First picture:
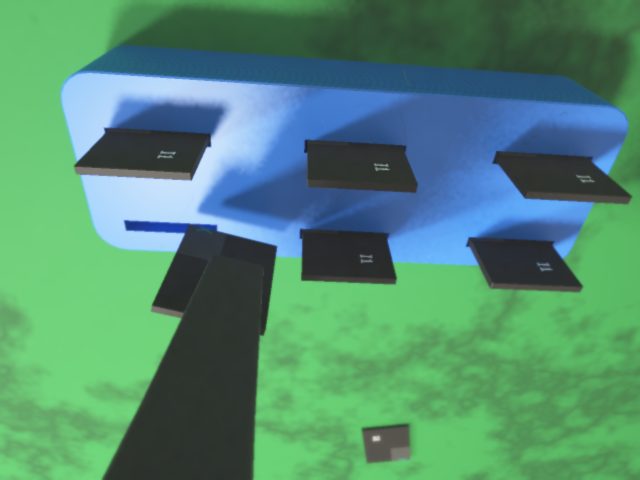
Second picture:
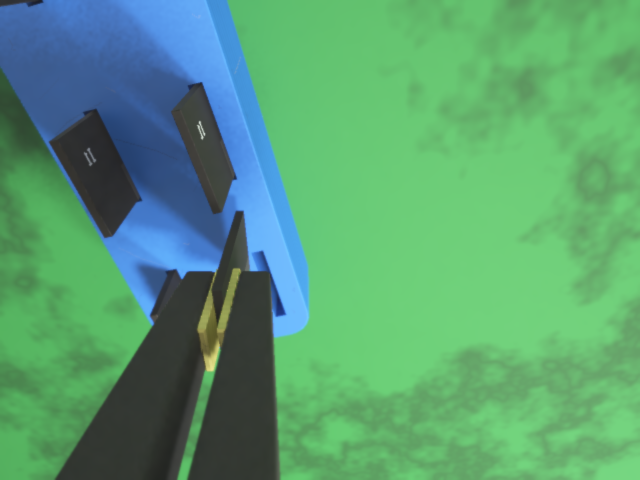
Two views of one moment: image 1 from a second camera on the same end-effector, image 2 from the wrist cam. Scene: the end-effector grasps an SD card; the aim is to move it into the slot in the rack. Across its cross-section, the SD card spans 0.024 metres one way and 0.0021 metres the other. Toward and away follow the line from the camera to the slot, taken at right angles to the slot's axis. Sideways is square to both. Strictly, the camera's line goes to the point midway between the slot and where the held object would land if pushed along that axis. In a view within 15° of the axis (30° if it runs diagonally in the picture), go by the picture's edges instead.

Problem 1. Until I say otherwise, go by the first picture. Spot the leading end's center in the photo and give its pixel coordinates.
(233, 237)

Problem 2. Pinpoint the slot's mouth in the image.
(171, 227)

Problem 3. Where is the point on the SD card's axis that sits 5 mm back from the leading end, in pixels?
(230, 248)

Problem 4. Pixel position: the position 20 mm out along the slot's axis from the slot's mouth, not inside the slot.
(150, 273)

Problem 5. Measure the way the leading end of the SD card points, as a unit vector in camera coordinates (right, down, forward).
[0.00, -0.56, 0.83]

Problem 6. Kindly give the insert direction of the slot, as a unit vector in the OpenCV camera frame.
[-0.02, -0.58, 0.81]

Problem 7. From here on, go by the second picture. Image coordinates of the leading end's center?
(244, 248)

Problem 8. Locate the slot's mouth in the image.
(269, 285)

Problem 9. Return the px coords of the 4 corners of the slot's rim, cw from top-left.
(251, 252), (263, 250), (286, 315), (275, 317)

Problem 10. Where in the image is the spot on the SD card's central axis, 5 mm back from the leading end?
(241, 259)

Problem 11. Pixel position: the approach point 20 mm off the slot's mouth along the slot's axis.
(264, 331)

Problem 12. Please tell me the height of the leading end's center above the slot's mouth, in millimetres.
5

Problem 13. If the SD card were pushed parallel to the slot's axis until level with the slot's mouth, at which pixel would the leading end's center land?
(246, 237)

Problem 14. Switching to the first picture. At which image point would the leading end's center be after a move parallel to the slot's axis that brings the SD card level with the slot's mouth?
(236, 226)

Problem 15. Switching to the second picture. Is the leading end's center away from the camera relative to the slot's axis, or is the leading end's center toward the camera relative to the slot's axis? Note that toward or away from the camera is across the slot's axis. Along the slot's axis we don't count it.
toward

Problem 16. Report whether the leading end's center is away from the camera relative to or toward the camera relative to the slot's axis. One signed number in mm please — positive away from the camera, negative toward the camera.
-16

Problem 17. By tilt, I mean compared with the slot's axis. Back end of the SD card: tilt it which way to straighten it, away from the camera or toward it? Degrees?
Toward the camera, 2°

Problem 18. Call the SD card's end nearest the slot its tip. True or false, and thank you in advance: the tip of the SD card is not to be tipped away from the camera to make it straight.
False

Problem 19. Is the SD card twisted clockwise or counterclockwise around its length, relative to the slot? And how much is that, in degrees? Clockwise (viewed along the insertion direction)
13 degrees clockwise

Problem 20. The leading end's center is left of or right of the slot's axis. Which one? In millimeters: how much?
9 mm left

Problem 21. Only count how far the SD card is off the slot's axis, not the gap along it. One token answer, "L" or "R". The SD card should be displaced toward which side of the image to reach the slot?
R

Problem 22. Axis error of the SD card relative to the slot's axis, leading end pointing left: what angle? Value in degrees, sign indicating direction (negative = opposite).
-1

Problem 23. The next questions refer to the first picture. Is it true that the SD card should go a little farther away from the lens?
Yes

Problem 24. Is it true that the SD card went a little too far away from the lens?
No
